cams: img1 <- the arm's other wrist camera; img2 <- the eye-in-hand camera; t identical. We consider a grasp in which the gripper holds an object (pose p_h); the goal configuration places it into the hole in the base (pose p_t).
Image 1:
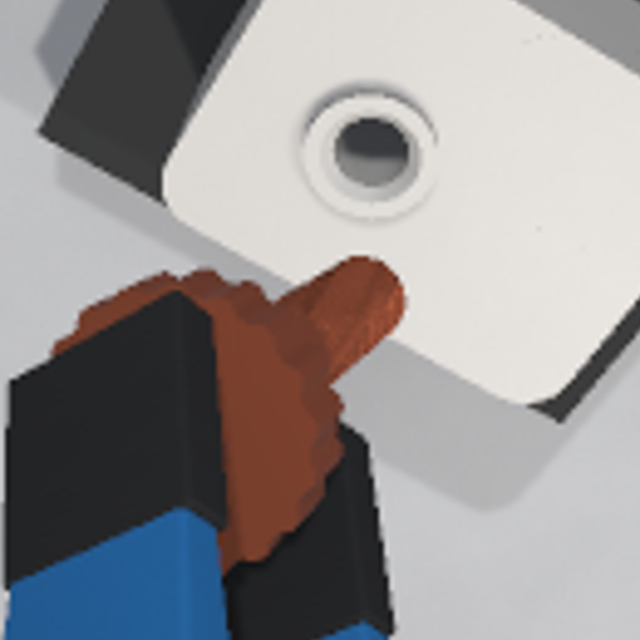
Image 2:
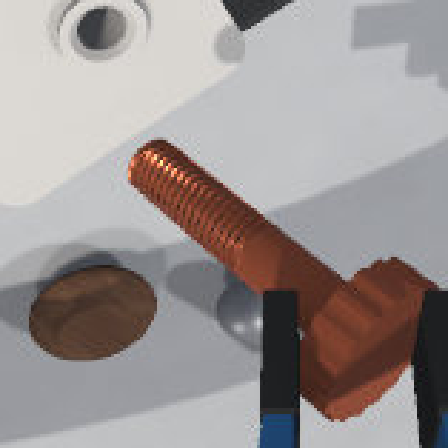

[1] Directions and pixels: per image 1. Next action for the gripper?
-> Swing the object's tail end 14 deg right and 17 deg away from the camera, pivoting on its tip. Shift the object 2.2 mm left and 2.0 mm away from the camera. Then slide it straight in.
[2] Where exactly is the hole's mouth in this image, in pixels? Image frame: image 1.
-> (370, 157)
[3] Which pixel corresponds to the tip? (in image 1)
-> (364, 298)
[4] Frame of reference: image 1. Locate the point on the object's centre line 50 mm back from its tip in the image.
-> (227, 395)
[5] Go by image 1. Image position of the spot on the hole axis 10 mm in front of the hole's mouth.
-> (366, 186)
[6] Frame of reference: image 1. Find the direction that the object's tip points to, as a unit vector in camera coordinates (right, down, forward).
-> [0.38, -0.14, 0.91]
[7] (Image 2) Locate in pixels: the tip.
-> (149, 162)
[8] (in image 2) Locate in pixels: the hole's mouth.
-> (103, 32)
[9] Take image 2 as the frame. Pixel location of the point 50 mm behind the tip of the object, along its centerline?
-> (325, 306)
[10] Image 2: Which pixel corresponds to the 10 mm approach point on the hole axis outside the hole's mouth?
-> (111, 55)
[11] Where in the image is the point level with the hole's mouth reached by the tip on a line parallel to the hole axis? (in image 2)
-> (104, 43)
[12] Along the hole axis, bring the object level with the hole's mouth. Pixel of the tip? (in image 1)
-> (385, 149)
